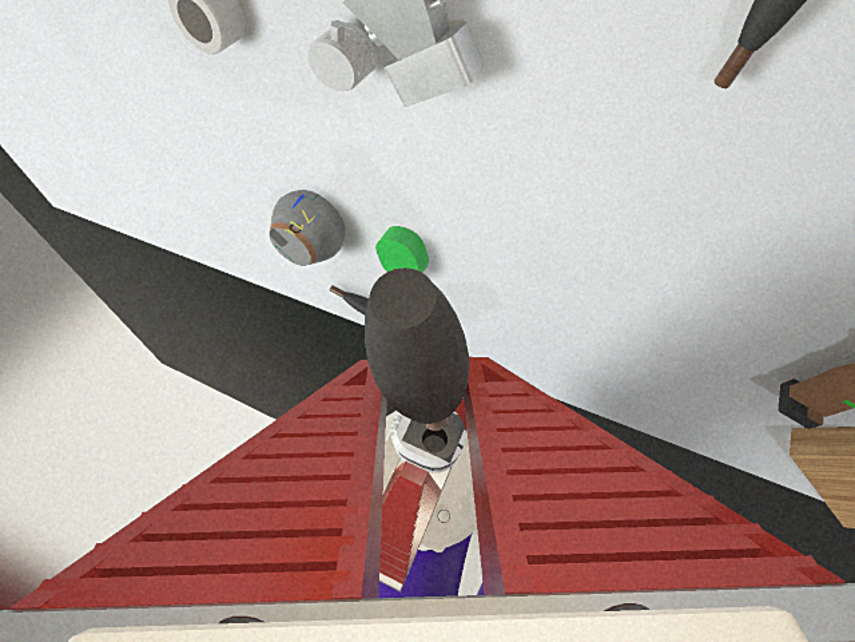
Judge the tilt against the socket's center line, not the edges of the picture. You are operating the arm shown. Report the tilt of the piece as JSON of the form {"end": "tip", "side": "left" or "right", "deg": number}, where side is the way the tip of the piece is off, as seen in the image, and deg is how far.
{"end": "tip", "side": "right", "deg": 5}
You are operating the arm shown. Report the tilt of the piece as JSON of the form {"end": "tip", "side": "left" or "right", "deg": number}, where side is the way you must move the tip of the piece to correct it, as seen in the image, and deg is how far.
{"end": "tip", "side": "left", "deg": 5}
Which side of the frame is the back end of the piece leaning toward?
Left
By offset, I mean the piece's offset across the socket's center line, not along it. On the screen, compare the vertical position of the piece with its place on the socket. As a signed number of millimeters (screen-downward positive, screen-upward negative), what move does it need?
+1.4 mm
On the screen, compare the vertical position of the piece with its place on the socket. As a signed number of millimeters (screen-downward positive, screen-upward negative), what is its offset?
-1.4 mm
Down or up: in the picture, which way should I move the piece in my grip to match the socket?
down
